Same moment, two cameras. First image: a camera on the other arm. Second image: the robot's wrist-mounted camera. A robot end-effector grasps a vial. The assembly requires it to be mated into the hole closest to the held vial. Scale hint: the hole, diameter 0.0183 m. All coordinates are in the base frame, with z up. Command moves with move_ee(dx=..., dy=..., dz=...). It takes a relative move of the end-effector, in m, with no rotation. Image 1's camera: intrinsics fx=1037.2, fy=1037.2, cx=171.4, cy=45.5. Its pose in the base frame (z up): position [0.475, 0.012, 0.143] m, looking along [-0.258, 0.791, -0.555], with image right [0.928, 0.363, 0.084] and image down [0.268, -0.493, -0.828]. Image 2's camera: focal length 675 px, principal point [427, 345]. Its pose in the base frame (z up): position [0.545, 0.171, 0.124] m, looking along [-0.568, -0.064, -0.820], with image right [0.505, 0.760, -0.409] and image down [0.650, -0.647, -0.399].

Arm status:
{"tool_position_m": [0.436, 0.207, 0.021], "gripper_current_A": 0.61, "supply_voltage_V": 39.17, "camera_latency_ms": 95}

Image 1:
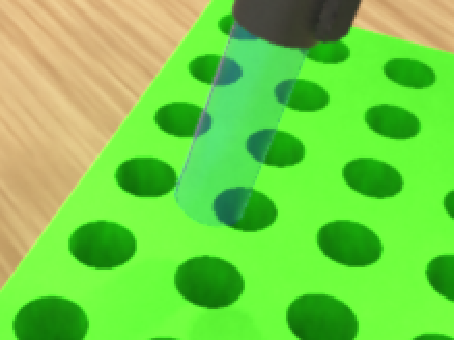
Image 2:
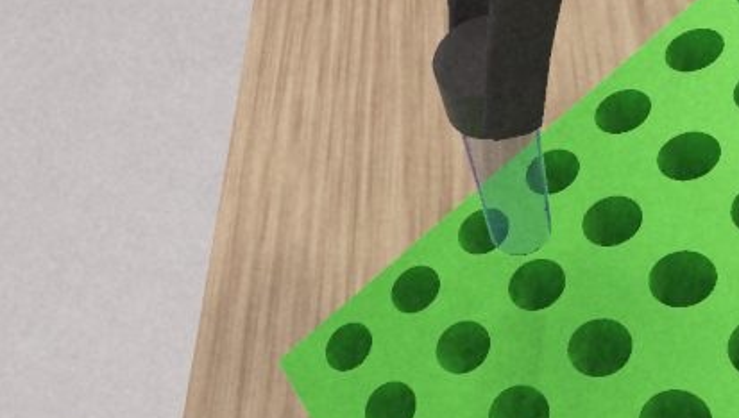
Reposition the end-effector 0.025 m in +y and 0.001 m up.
move_ee(dx=0.000, dy=0.025, dz=0.001)
